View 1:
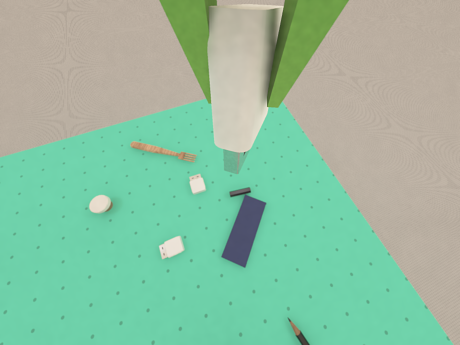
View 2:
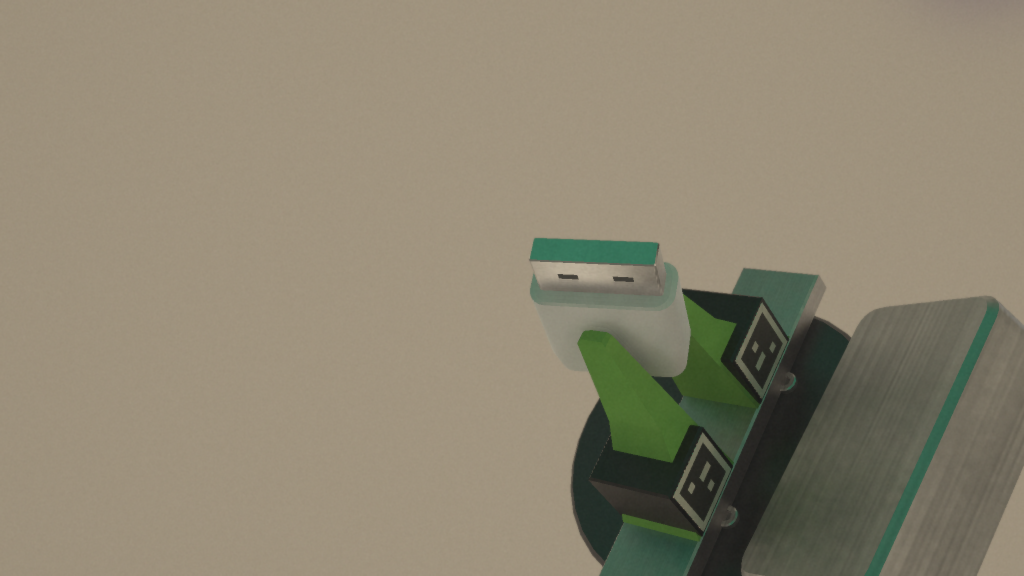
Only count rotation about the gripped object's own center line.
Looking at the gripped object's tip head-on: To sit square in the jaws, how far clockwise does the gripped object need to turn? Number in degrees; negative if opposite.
16

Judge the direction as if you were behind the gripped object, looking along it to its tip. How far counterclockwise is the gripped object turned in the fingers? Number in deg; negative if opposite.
-16

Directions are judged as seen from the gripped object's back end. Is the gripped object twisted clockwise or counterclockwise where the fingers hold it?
clockwise
